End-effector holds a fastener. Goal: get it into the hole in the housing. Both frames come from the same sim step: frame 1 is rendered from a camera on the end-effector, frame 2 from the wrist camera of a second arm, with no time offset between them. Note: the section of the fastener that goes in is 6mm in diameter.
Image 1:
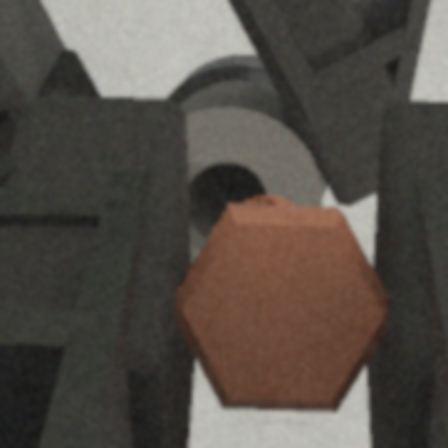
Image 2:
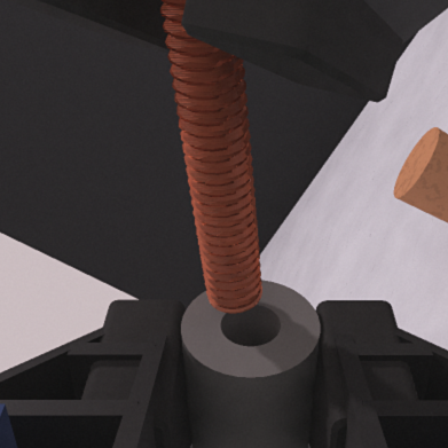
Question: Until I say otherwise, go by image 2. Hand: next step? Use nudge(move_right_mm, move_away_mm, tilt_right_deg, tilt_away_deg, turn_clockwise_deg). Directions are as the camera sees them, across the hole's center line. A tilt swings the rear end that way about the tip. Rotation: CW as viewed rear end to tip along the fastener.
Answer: nudge(1.6, -3.3, 4, 4, 0)
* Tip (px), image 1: (266,234)
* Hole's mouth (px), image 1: (226,203)
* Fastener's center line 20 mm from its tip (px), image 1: (273,264)
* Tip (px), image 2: (235,294)
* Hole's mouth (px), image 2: (250,324)
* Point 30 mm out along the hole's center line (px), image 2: (251,36)
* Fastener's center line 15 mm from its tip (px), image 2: (220,178)
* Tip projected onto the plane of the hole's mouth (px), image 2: (235,303)
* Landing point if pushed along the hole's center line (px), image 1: (266,231)
